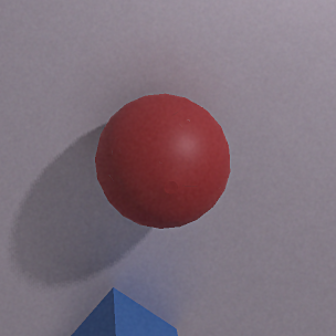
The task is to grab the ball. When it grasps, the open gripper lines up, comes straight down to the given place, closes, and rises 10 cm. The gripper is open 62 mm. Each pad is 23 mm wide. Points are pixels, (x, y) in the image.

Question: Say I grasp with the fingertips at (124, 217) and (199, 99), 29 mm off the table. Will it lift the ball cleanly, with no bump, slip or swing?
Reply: Yes.
